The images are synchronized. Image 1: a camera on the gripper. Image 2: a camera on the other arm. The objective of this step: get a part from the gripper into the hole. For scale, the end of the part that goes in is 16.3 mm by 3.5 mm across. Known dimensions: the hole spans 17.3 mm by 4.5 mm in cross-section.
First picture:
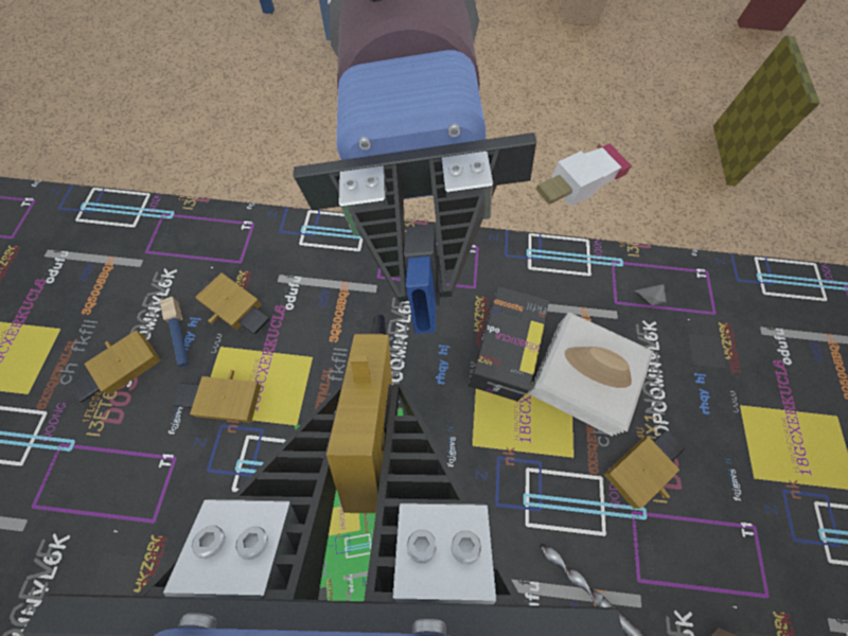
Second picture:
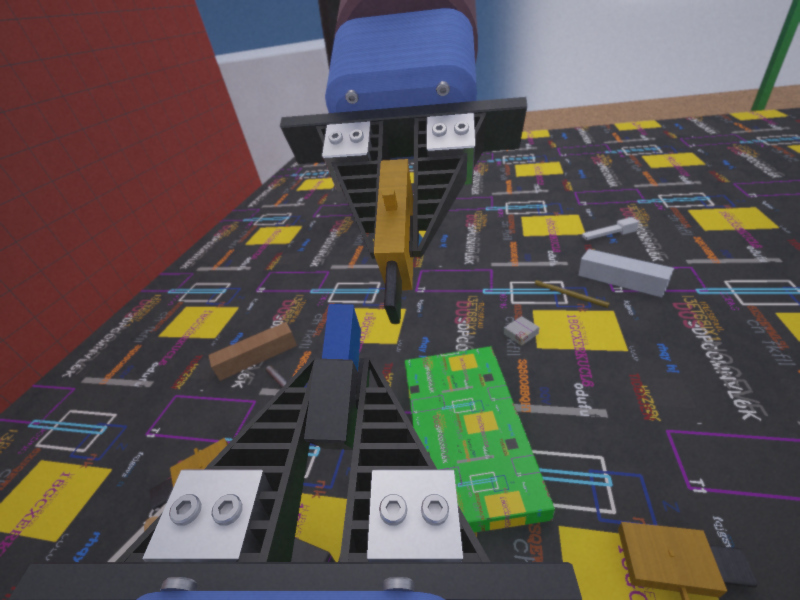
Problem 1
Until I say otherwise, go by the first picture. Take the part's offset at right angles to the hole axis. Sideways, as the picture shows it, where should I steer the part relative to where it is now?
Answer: Further right

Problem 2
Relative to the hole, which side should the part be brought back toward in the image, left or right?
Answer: Right

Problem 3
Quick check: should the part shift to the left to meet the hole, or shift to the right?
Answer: It should shift to the right.

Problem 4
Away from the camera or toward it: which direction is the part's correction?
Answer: Toward the camera.

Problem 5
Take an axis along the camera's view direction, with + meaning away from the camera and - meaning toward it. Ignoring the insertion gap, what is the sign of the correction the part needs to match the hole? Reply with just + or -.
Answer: -

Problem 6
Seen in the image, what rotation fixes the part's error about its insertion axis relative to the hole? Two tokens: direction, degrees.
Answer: anticlockwise 6.1

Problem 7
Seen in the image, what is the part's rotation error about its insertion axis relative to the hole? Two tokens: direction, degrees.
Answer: clockwise 6.1

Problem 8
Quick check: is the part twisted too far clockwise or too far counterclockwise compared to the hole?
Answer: clockwise
